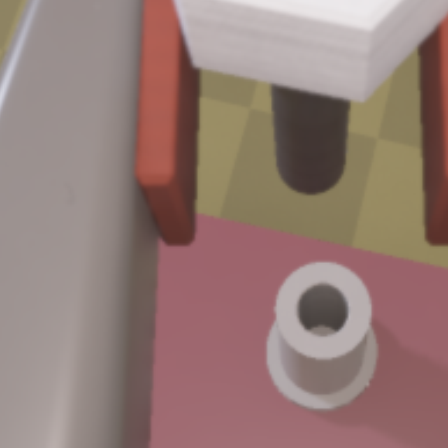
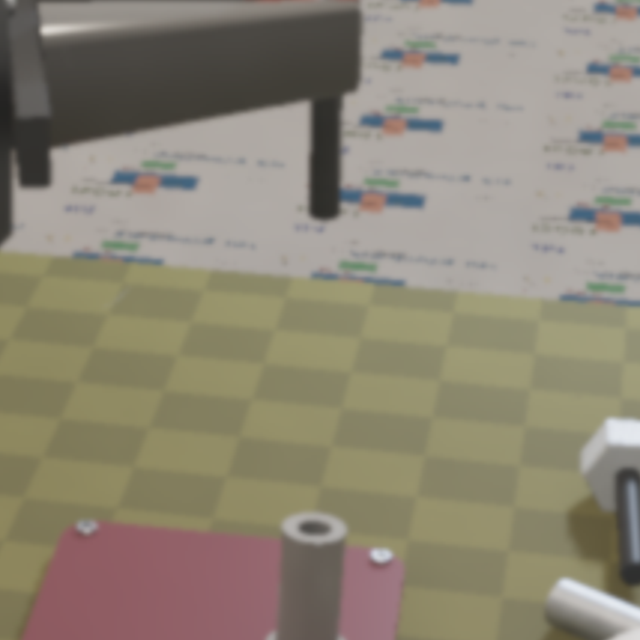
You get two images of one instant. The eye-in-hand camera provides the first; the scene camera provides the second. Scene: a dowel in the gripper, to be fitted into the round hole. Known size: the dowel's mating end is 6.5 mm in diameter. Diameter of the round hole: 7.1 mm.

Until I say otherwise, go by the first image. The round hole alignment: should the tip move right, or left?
Right
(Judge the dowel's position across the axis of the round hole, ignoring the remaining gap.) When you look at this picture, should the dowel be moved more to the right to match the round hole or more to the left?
right
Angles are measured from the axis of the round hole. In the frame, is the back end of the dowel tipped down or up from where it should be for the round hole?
down
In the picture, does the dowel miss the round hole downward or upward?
It misses downward in the picture.
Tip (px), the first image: (310, 161)
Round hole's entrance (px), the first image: (323, 309)
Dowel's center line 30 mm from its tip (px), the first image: (311, 49)
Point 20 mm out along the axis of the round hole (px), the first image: (324, 273)
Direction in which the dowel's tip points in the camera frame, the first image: [0.00, 0.42, 0.91]
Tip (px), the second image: (324, 215)
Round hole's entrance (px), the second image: (314, 527)
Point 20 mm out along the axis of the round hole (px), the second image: (320, 441)
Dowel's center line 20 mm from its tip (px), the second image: (326, 120)
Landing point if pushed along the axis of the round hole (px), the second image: (304, 523)
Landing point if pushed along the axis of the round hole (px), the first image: (310, 323)
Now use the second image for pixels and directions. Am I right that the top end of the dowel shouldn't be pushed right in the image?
No
